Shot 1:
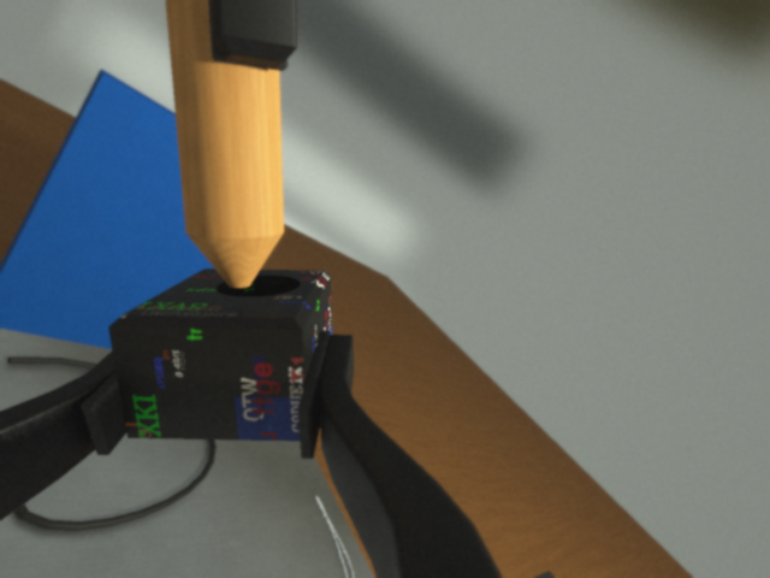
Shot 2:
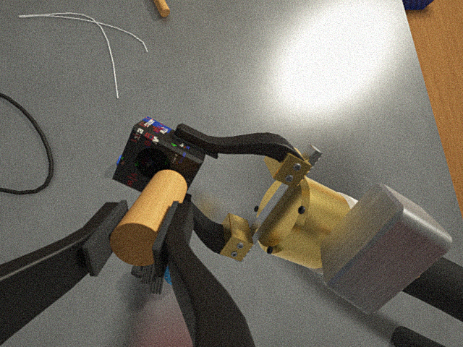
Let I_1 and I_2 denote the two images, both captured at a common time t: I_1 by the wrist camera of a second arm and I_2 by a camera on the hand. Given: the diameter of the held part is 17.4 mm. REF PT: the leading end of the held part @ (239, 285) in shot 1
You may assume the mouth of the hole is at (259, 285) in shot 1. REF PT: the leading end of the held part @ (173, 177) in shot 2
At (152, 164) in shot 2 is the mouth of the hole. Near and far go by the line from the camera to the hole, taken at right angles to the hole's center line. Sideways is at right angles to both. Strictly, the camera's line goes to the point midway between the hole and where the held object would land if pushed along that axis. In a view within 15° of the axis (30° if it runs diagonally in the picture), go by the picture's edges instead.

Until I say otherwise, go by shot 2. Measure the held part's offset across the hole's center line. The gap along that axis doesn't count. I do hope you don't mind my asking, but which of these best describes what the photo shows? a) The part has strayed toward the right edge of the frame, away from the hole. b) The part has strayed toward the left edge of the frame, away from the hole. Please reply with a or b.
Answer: a

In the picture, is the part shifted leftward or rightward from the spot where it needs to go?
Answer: It's shifted rightward.

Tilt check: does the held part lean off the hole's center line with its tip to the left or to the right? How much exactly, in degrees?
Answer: 1° right
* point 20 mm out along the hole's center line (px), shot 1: (253, 194)
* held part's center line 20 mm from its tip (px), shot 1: (233, 178)
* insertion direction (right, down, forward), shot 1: [-0.02, 0.96, 0.28]
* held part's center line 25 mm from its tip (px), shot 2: (160, 201)
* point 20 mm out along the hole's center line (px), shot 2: (140, 180)
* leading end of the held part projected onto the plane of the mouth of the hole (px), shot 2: (175, 175)
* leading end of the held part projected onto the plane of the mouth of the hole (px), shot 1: (241, 302)

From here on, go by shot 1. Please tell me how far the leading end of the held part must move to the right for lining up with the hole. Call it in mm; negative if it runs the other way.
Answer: 3.9

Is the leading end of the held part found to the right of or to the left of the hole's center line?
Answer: left

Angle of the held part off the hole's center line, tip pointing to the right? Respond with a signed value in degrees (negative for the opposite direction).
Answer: -1
